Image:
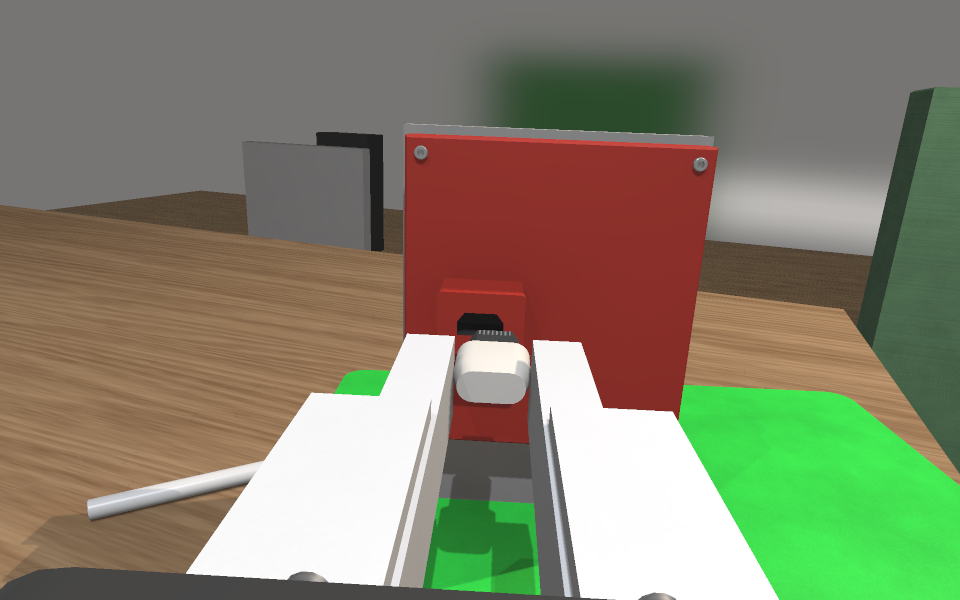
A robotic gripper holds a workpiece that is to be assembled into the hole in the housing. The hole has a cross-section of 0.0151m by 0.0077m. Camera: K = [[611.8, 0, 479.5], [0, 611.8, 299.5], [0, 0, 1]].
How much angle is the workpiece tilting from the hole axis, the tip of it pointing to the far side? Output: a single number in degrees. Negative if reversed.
0
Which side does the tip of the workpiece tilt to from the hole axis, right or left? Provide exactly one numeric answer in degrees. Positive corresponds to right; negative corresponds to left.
0
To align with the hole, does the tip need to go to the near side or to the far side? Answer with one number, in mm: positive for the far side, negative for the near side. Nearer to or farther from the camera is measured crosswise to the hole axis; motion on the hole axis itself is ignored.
0.7
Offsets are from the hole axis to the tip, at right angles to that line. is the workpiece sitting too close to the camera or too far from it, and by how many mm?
too close to the camera, 0.7 mm
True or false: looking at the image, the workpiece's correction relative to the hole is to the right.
False
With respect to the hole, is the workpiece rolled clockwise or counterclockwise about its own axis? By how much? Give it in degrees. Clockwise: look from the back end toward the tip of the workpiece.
0°
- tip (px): (494, 341)
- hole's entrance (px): (480, 324)
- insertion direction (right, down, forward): [0.04, -0.29, 0.96]
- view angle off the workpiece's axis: 20°
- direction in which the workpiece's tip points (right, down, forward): [0.05, -0.28, 0.96]
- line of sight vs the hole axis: 19°
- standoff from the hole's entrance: 16.2 mm
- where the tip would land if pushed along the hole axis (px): (495, 324)
